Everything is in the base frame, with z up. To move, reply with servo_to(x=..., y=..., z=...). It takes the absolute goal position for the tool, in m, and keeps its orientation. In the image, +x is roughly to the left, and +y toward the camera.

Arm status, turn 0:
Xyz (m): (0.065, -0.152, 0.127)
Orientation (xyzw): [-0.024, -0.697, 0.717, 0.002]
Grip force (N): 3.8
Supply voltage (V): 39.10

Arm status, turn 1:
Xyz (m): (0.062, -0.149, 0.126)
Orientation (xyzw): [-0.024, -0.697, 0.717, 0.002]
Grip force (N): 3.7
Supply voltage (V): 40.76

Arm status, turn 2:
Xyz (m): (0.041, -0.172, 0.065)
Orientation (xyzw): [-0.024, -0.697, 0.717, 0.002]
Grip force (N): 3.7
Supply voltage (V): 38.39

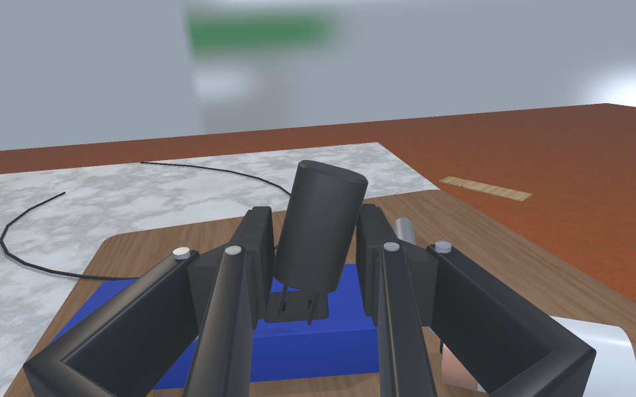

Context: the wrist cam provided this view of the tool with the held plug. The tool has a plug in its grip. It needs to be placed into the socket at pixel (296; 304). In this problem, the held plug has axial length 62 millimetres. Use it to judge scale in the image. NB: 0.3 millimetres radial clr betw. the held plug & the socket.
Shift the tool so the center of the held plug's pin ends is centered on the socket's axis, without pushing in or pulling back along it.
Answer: servo_to(x=0.041, y=-0.192, z=0.065)
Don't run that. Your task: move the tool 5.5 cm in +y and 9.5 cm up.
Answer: servo_to(x=0.041, y=-0.117, z=0.160)
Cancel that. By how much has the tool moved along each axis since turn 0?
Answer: (-0.024, -0.020, -0.062)
